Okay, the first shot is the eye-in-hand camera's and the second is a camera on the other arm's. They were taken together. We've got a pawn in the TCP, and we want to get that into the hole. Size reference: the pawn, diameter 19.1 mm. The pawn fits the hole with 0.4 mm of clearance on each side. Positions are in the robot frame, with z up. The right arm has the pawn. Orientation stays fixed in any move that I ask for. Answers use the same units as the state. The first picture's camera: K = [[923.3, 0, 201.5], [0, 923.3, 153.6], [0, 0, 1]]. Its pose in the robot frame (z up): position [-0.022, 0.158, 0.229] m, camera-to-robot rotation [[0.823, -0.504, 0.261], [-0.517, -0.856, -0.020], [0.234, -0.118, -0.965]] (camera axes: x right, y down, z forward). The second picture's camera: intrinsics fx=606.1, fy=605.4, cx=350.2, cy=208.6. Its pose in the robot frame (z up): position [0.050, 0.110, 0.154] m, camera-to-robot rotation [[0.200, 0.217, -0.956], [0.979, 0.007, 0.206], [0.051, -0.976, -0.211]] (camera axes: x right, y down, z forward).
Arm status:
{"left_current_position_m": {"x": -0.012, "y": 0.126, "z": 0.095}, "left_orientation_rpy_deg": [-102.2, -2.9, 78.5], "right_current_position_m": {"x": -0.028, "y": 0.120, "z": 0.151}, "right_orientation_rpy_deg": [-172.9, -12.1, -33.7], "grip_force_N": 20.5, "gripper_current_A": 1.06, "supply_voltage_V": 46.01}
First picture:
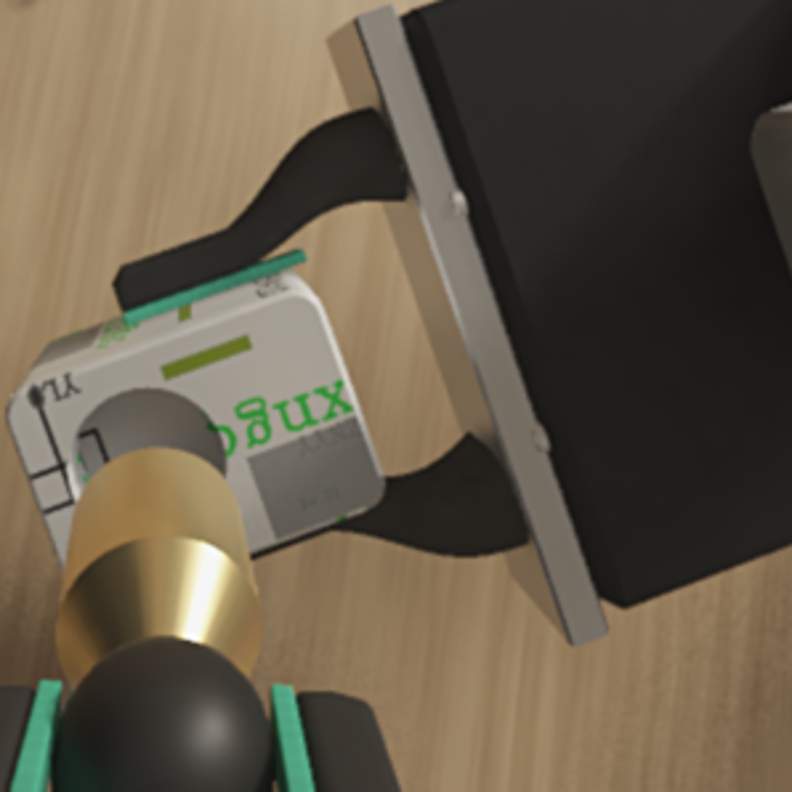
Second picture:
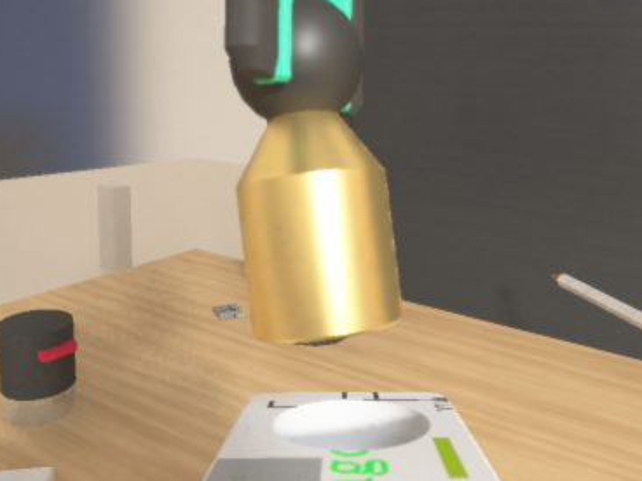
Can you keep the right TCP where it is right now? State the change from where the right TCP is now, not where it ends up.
{"x": 0.000, "y": 0.000, "z": 0.000}
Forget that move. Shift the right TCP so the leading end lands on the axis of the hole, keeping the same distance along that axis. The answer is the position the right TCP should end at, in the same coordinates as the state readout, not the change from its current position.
{"x": -0.028, "y": 0.123, "z": 0.151}
